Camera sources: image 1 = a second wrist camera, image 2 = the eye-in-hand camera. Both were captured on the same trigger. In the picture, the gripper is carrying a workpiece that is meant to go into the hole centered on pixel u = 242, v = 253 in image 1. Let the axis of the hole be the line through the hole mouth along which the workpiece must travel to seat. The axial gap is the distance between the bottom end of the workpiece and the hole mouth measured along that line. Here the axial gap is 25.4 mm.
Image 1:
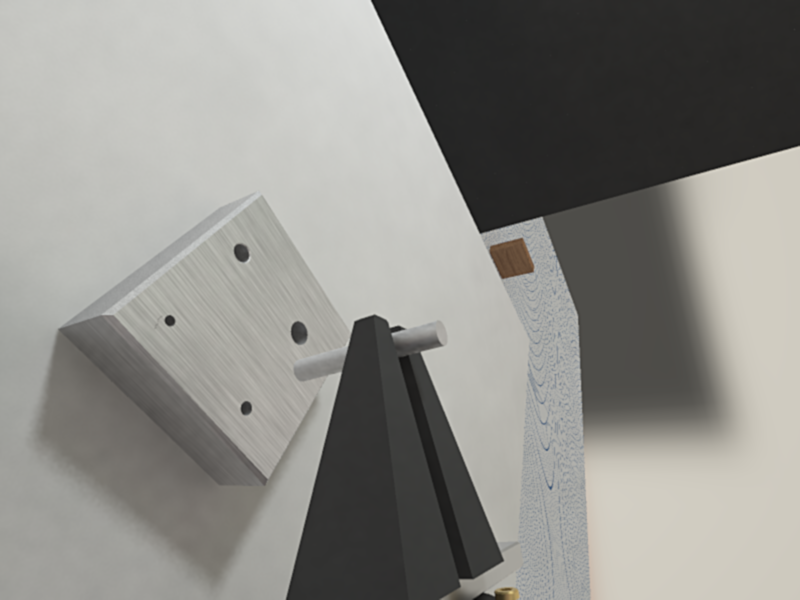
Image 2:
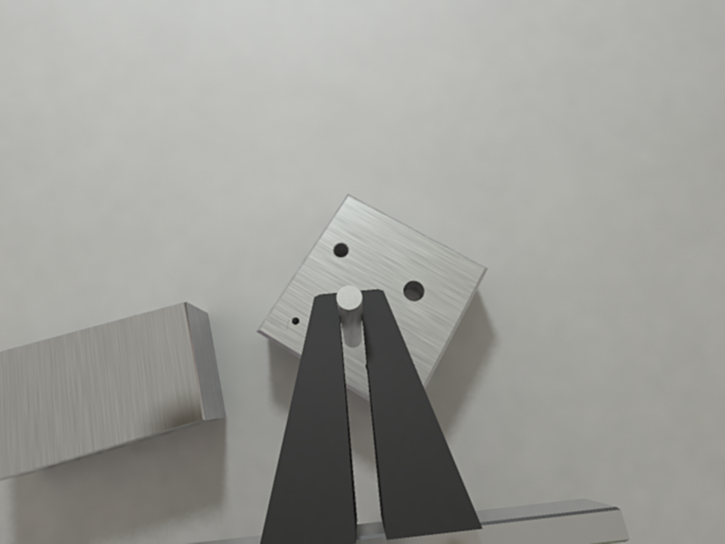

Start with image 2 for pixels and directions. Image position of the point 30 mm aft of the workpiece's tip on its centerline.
(350, 310)

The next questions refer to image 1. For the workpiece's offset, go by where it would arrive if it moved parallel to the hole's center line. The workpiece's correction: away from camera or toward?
Away from the camera.

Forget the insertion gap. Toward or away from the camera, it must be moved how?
Away from the camera

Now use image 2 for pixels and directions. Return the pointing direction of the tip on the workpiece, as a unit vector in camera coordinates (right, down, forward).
[0.00, 0.38, 0.92]

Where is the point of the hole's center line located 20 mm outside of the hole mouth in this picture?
(337, 230)

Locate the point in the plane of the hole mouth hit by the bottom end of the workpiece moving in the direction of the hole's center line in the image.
(354, 347)

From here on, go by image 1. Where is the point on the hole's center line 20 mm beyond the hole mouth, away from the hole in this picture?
(290, 236)

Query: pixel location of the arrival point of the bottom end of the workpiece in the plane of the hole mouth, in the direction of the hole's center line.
(233, 380)

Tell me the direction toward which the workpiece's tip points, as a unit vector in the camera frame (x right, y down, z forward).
[-0.86, 0.27, 0.44]

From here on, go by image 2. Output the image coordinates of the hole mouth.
(340, 250)

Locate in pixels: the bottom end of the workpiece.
(353, 338)

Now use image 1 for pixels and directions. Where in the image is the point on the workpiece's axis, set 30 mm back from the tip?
(402, 343)

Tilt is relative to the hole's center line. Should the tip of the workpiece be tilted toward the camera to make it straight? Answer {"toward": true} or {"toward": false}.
{"toward": false}

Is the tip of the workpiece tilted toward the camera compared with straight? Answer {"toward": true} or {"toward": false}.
{"toward": true}

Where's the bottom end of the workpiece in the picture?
(301, 370)

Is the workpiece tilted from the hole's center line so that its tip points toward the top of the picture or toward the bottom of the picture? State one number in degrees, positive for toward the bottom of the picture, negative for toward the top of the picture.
5

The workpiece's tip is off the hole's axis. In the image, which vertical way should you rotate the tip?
Up
